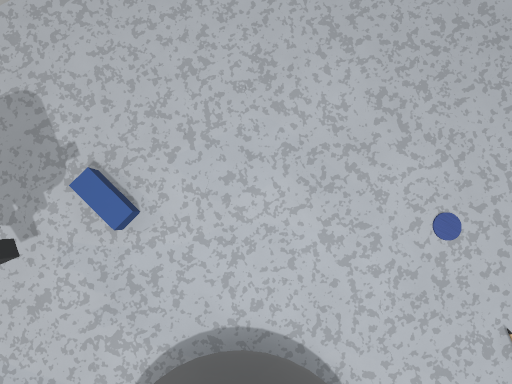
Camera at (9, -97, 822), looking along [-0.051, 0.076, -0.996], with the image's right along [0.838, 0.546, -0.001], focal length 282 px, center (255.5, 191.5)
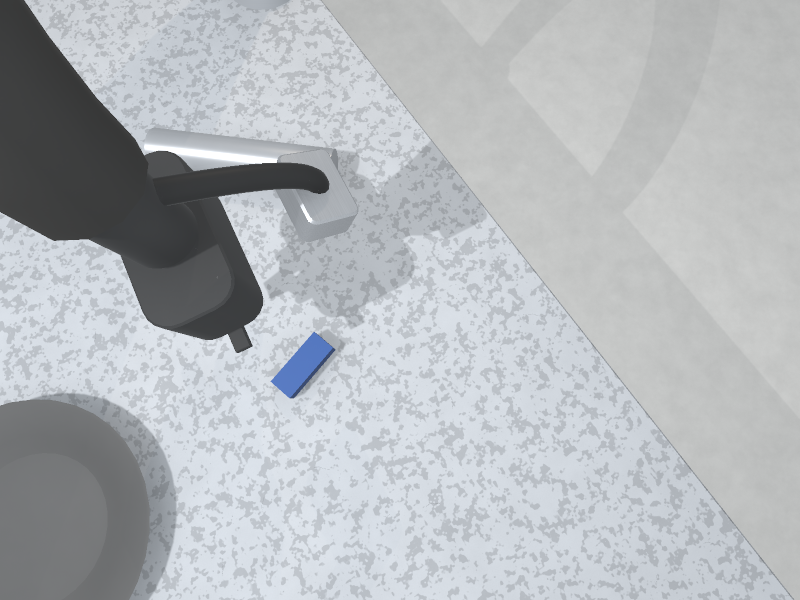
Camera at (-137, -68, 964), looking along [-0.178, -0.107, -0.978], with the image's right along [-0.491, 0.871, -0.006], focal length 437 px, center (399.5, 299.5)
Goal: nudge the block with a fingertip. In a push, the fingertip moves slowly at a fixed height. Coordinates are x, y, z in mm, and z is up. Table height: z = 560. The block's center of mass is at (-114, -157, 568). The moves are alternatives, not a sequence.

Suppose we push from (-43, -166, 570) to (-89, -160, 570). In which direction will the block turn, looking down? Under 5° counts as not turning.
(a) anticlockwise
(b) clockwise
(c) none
c

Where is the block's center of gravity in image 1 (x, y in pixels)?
(105, 199)

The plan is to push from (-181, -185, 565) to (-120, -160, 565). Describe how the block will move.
It slides, and turns clockwise by about 25° (seen from above).

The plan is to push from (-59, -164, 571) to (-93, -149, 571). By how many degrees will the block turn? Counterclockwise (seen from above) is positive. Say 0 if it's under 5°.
11

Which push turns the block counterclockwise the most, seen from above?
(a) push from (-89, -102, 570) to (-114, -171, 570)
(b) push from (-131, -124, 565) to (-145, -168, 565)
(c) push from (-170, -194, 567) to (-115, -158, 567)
(b)

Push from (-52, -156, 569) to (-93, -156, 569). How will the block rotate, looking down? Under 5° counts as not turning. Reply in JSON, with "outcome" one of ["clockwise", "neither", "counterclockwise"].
{"outcome": "neither"}

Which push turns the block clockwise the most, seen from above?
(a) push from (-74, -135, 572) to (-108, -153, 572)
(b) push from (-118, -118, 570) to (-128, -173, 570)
(a)
